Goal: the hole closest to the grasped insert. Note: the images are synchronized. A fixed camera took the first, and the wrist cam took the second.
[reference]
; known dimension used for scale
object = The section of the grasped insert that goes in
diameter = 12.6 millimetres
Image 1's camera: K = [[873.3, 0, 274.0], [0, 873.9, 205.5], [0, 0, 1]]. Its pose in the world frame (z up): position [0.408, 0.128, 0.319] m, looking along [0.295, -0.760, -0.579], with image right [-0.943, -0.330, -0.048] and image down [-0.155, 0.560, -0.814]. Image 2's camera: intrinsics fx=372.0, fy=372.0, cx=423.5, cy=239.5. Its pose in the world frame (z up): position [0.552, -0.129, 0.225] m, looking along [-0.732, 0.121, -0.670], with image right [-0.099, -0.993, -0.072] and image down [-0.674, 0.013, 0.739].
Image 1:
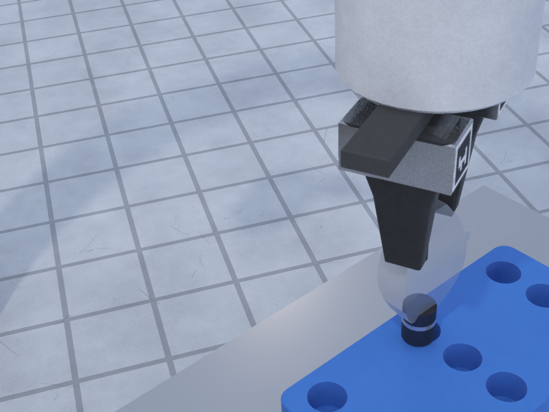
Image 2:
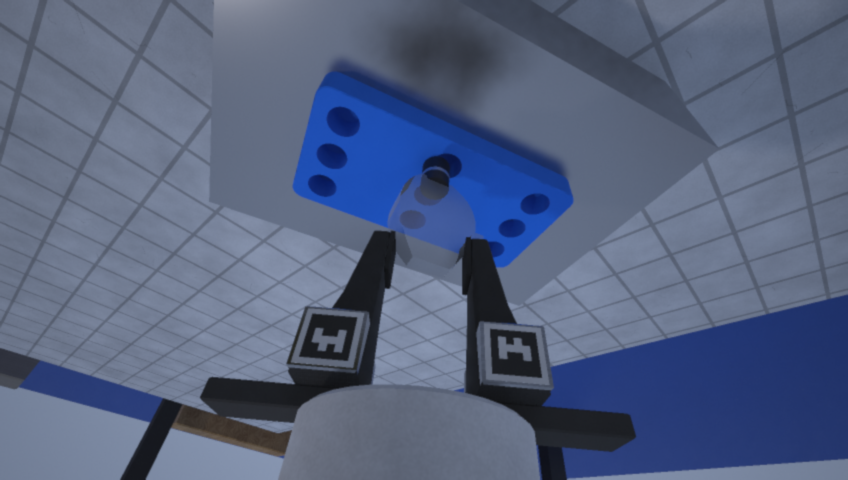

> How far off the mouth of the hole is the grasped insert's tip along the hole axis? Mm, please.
1.0 mm
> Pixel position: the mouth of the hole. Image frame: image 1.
(421, 329)
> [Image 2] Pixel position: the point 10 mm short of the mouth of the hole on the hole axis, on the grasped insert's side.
(445, 180)
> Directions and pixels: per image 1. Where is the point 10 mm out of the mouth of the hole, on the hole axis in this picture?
(423, 310)
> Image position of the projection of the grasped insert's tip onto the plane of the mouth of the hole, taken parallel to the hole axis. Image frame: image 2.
(436, 165)
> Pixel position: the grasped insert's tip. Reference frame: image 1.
(417, 335)
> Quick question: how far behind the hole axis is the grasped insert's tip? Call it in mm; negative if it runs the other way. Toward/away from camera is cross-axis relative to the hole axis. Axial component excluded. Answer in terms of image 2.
-0.1
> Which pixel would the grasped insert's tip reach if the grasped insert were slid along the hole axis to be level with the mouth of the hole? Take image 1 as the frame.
(417, 337)
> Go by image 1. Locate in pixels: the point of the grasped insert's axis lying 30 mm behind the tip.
(421, 275)
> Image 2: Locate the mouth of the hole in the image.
(446, 166)
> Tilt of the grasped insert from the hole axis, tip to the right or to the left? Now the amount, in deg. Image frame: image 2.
0.0 deg
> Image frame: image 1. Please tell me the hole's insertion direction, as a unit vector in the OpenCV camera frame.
[0.05, 0.81, 0.58]
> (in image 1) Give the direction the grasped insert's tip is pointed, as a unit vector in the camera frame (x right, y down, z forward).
[0.05, 0.81, 0.58]
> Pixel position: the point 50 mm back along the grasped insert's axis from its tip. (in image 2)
(429, 248)
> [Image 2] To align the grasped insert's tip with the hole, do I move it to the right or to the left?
right
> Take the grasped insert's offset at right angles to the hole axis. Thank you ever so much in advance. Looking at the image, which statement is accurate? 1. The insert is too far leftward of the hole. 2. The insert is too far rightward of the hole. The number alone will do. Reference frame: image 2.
1
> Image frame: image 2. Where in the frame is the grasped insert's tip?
(436, 166)
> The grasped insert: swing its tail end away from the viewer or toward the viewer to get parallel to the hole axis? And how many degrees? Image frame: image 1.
0.0 deg
